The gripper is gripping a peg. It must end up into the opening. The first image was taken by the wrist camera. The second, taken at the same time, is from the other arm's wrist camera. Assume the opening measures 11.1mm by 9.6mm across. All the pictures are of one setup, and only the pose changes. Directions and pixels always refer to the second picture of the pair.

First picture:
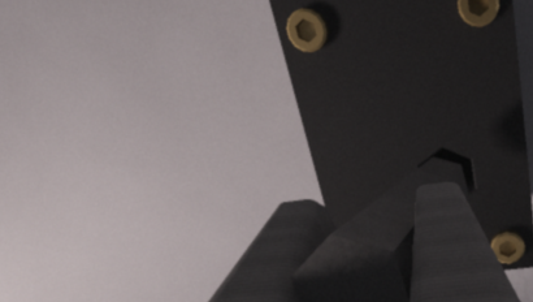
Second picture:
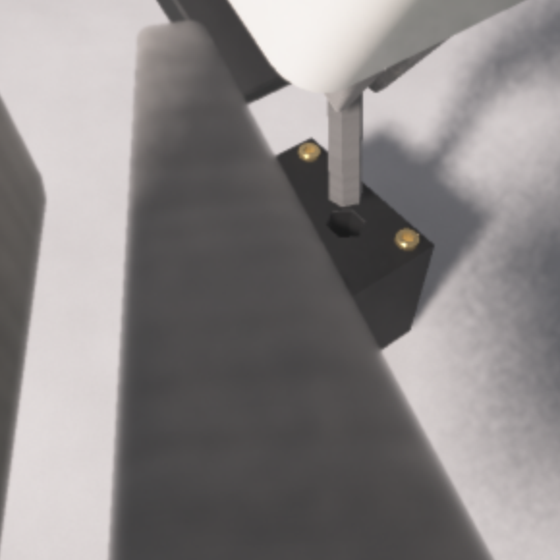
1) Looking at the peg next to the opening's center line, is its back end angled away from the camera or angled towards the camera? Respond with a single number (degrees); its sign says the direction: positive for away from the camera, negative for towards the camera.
5

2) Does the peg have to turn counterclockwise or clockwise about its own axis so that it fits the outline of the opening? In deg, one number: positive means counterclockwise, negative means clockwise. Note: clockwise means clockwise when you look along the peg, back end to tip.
-8
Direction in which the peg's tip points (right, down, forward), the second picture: [0.09, 0.79, 0.61]

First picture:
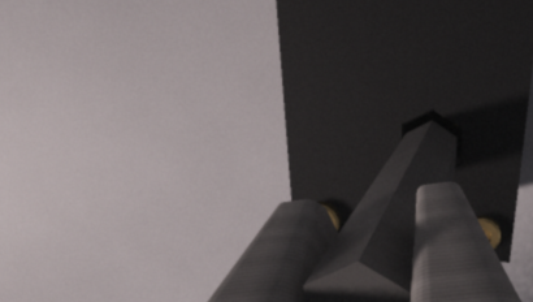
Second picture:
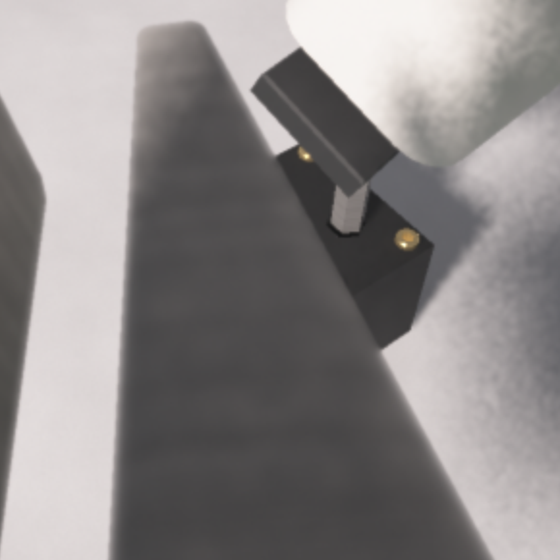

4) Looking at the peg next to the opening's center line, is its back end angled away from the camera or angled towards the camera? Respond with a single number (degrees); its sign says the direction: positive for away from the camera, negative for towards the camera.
0

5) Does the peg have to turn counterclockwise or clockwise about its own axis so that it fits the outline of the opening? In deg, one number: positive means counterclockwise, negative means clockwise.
0
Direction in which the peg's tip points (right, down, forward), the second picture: [-0.01, 0.72, 0.69]

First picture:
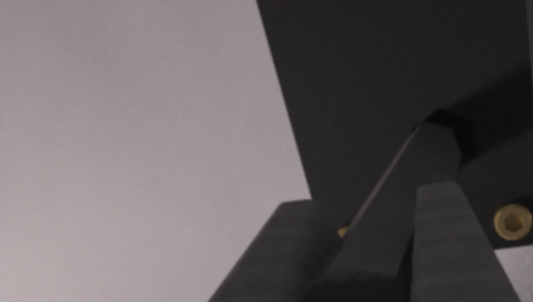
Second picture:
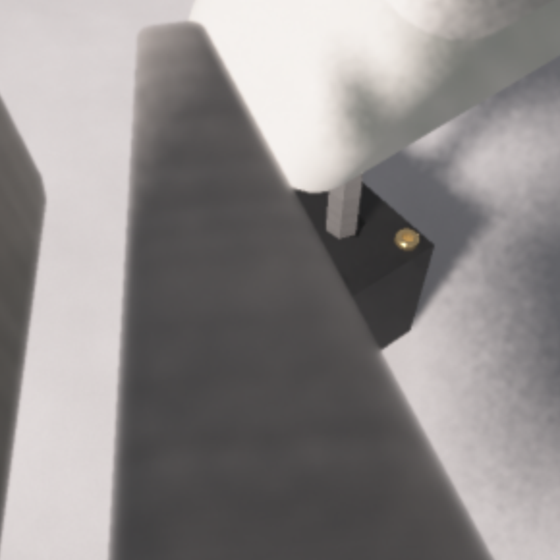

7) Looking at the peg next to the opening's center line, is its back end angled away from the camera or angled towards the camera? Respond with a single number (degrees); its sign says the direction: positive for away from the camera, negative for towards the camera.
-2

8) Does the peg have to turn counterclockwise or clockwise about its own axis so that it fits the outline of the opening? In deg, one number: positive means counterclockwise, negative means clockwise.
-11
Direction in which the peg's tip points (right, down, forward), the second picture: [0.04, 0.69, 0.72]

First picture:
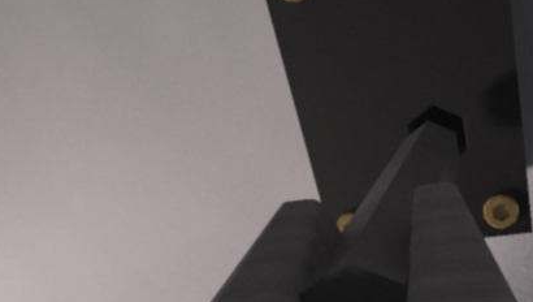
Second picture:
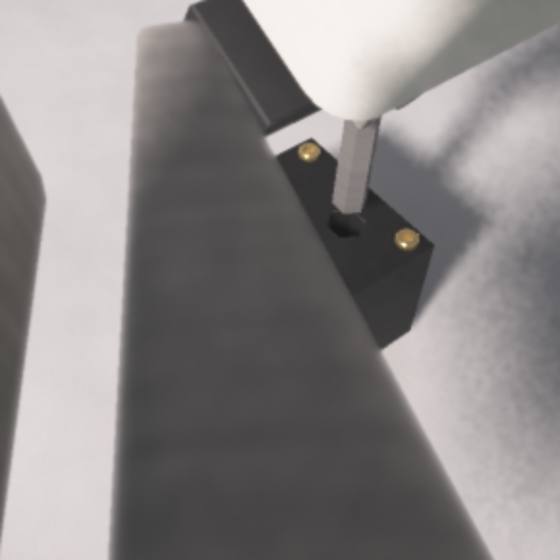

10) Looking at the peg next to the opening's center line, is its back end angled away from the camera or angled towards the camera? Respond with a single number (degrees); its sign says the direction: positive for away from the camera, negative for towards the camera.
0

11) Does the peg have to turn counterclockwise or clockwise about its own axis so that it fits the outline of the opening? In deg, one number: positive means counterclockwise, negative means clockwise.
0
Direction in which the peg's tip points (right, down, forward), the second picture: [0.00, 0.72, 0.70]

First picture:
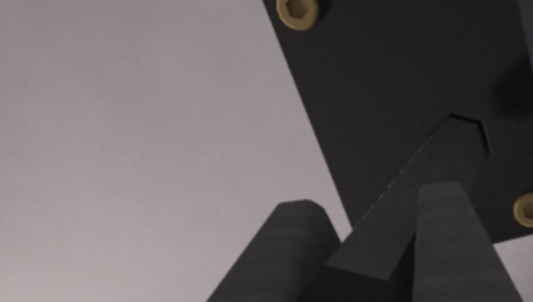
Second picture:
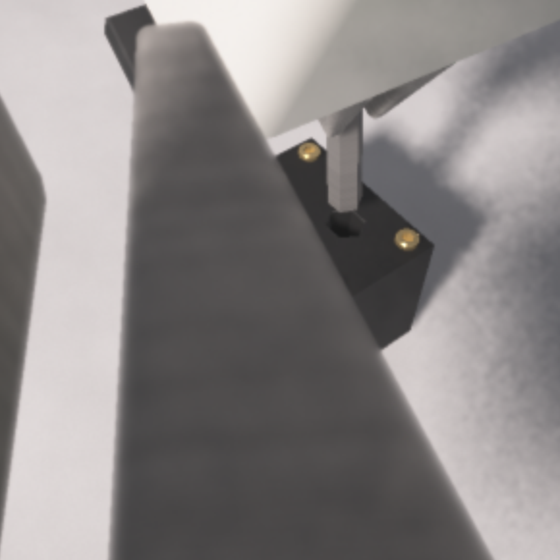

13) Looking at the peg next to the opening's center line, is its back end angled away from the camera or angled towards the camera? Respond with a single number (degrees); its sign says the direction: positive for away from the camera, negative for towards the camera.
-6

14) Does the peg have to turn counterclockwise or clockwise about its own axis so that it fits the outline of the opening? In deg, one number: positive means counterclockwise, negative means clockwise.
-3
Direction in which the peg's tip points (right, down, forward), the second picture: [0.11, 0.66, 0.74]
